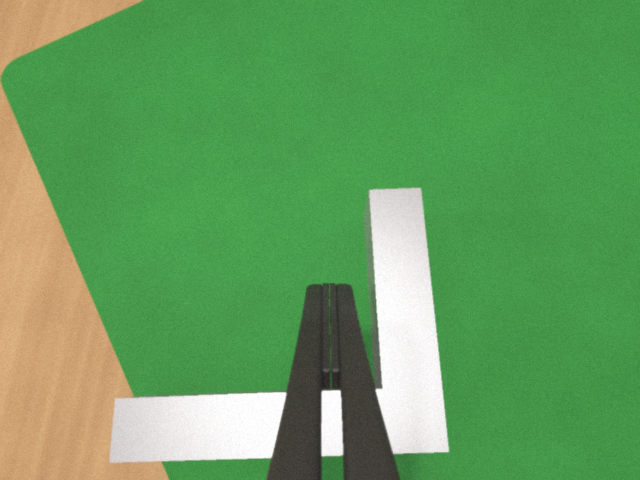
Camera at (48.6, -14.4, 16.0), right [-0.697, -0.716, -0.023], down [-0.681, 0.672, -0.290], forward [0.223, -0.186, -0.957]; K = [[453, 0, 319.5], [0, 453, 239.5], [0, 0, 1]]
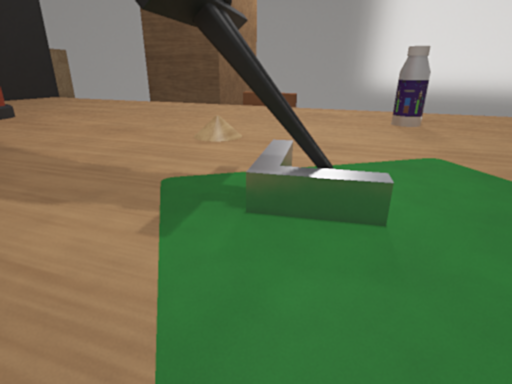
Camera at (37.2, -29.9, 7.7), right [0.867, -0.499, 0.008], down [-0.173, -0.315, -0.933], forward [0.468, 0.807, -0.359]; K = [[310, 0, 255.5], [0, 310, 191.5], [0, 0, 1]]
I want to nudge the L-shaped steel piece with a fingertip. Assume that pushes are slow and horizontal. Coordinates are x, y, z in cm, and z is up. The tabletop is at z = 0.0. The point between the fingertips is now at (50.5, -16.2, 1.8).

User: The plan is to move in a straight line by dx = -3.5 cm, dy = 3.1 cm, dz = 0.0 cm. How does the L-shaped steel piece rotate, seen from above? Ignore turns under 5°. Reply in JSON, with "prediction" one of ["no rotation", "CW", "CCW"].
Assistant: {"prediction": "no rotation"}
